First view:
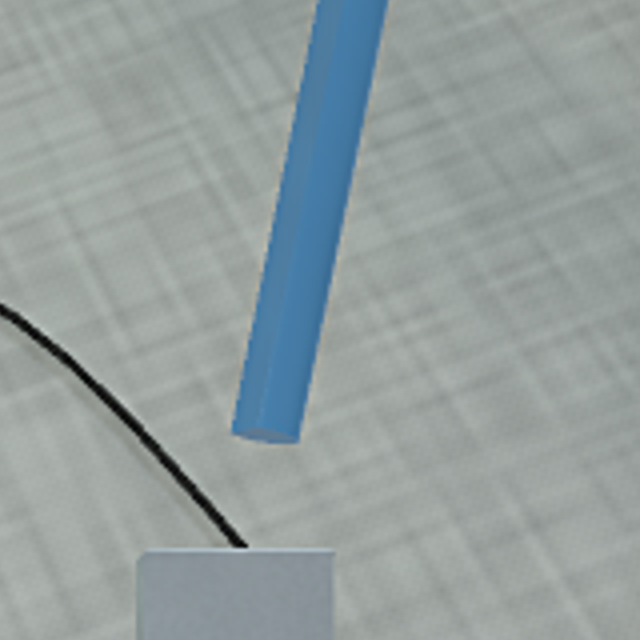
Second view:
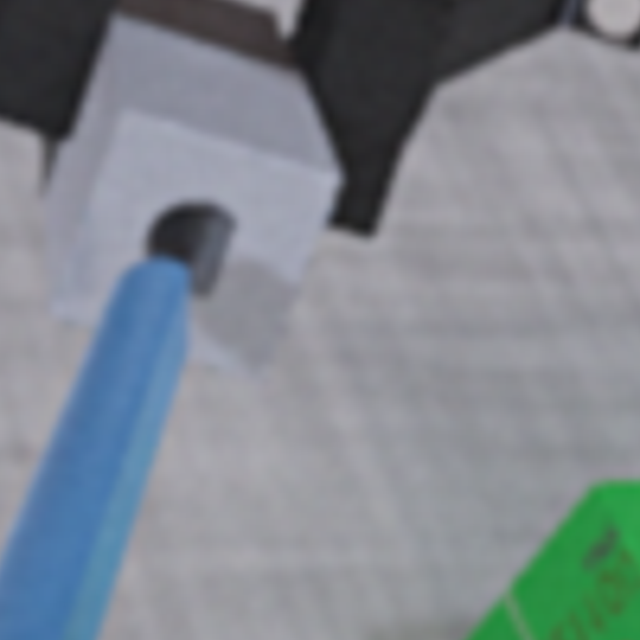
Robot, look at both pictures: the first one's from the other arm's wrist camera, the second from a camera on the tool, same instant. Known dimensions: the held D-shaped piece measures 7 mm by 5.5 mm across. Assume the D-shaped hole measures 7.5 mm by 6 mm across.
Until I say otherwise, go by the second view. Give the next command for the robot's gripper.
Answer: Swing the held D-shaped piece's back end 11° to the right and 4° away from the viewer, pivoting on its tip. Roll it 19° clockwise, as seen from its back end. Shift the held D-shaped piece 3 mm to the right and 1 mm away from the viewer. Then slide it straight in.

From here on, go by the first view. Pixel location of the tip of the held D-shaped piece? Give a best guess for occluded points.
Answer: (262, 435)

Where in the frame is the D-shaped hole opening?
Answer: (228, 552)

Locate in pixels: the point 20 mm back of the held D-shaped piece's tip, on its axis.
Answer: (305, 223)

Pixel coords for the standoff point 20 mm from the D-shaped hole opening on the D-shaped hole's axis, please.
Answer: (230, 335)

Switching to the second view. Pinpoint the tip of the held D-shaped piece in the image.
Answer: (159, 308)

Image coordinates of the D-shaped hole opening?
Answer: (194, 249)

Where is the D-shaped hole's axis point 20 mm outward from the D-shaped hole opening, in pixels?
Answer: (219, 365)

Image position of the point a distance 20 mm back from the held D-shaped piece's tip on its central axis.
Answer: (116, 428)

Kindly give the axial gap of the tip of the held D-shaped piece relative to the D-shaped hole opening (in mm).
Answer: 11

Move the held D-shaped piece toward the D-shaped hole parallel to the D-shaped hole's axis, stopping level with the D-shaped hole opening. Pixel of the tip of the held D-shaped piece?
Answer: (149, 248)

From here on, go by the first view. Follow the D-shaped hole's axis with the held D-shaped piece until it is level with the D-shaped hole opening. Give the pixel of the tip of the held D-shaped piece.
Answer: (260, 552)
